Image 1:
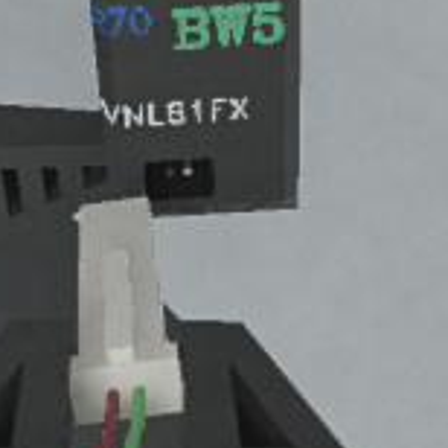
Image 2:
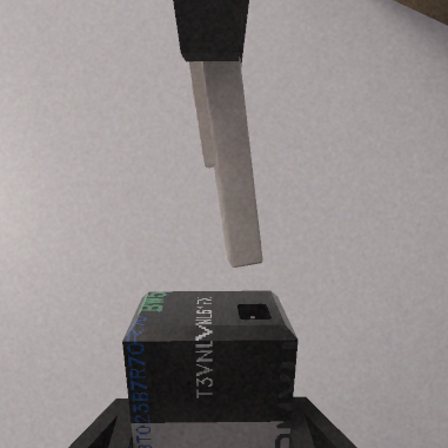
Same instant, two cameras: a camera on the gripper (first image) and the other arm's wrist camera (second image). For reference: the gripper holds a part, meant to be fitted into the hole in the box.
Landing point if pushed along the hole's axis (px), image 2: (242, 326)
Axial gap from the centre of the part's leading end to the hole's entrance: 10.3 mm
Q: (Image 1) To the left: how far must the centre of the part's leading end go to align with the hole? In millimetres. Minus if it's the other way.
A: -6.8
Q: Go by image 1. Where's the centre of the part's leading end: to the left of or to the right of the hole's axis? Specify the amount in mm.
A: Left, 6.8 mm
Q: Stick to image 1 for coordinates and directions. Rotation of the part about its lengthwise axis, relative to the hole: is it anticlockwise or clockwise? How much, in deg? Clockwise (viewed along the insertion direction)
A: Anticlockwise, 4 deg
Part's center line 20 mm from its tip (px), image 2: (224, 107)
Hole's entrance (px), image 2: (253, 311)
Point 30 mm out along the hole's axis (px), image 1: (193, 367)
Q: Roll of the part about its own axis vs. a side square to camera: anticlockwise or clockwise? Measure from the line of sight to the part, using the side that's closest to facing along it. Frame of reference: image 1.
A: Anticlockwise
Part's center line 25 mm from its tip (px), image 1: (124, 358)
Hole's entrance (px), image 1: (179, 179)
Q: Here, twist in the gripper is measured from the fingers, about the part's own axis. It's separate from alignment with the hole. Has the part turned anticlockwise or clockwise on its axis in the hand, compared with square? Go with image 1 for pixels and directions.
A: Anticlockwise
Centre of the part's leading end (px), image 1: (116, 219)
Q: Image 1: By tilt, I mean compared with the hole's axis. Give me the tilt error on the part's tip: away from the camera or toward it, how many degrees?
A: Away from the camera, 9°
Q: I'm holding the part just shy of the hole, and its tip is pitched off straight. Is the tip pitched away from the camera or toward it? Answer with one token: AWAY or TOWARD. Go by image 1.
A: AWAY
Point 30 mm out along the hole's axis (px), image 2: (261, 111)
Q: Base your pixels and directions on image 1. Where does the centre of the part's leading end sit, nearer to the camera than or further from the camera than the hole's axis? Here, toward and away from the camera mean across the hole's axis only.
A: Nearer
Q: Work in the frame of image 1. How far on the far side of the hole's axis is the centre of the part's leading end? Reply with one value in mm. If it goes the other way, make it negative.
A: -2.1
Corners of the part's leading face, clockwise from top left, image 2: (227, 259), (255, 254), (263, 263), (232, 268)
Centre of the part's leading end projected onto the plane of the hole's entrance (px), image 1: (117, 165)
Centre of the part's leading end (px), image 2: (244, 261)
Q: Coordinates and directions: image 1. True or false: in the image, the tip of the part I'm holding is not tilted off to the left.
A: False
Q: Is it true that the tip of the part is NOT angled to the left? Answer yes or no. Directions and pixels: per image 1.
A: no
